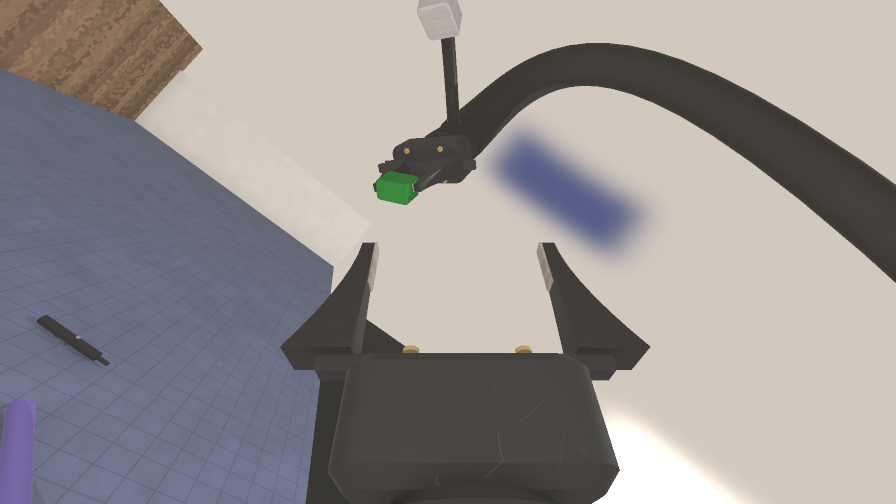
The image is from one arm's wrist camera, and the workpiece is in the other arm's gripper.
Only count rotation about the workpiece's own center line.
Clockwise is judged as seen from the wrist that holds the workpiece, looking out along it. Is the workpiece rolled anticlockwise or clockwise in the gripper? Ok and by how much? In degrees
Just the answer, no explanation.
12° anticlockwise
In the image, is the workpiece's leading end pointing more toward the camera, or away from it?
Toward
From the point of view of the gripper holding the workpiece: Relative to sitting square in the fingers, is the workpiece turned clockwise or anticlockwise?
Anticlockwise
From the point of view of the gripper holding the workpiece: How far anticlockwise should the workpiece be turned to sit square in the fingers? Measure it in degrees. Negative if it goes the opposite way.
-12
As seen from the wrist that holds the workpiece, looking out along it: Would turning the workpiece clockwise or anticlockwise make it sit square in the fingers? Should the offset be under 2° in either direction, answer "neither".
Clockwise
